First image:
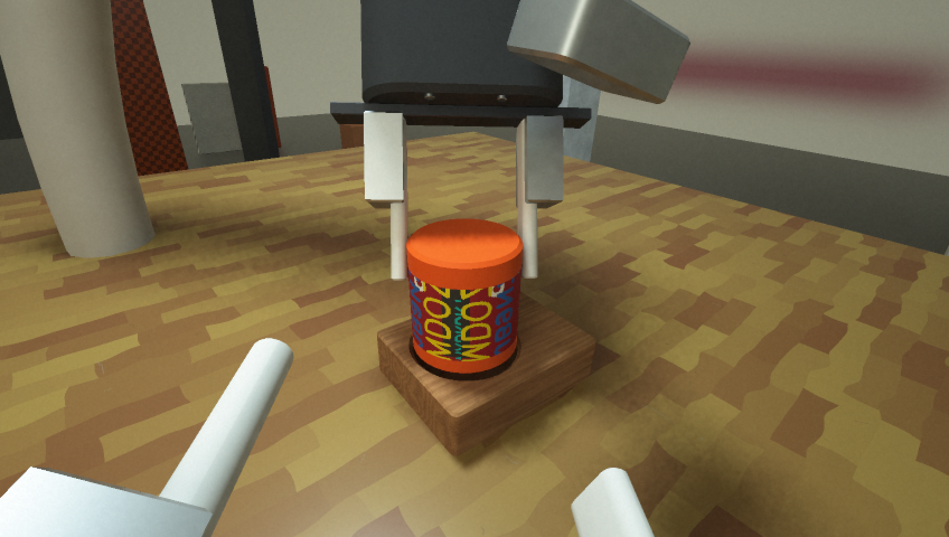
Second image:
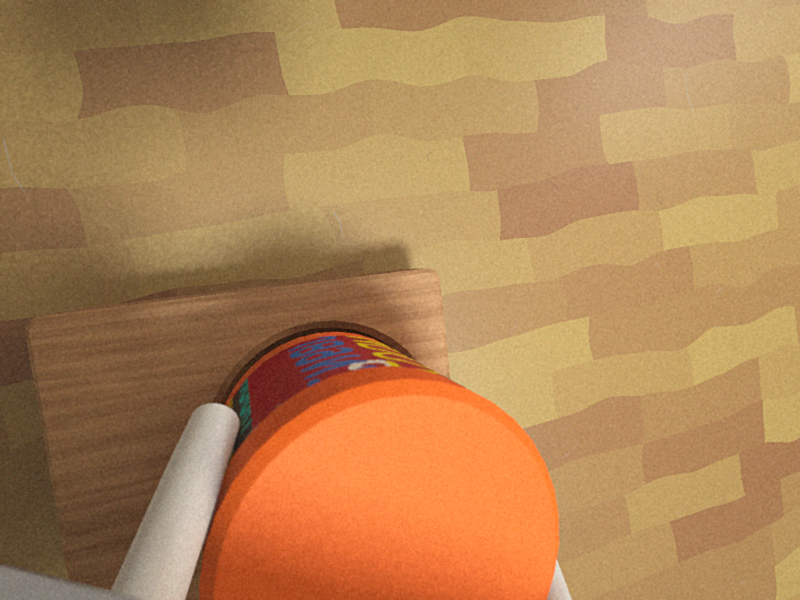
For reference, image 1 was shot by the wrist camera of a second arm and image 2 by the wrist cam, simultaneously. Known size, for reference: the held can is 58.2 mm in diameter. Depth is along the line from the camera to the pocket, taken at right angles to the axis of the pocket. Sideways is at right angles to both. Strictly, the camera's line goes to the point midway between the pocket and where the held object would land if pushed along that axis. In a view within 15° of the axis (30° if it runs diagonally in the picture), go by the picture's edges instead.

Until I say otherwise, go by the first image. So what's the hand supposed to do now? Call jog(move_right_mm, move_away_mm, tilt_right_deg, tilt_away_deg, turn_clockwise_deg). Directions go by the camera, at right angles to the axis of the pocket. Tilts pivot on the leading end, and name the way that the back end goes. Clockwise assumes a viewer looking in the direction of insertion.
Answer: jog(0.1, 0.1, 1, 0, 0)
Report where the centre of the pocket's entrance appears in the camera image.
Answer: (465, 342)
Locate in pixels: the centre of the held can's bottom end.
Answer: (465, 341)
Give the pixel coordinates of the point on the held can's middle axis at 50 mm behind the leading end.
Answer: (464, 262)
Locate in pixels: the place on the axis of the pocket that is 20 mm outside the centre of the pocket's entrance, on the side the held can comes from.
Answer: (466, 312)
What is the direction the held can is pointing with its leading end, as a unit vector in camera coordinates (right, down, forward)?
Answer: [-0.01, 0.89, 0.46]
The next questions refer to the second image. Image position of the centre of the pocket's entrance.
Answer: (329, 437)
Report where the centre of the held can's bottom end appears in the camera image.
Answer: (330, 438)
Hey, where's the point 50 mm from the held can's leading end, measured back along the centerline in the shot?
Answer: (379, 528)
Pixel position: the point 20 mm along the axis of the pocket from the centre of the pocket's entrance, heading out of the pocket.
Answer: (342, 463)
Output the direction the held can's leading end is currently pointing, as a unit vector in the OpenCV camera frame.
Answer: [-0.30, -0.06, 0.95]
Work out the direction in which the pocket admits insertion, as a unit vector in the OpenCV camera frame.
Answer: [-0.28, -0.05, 0.96]
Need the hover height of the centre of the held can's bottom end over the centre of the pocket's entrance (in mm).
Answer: 0.8 mm
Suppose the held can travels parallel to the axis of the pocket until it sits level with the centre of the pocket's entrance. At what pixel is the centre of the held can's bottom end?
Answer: (329, 438)
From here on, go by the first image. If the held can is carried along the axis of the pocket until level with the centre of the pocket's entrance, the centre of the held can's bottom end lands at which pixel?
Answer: (465, 342)
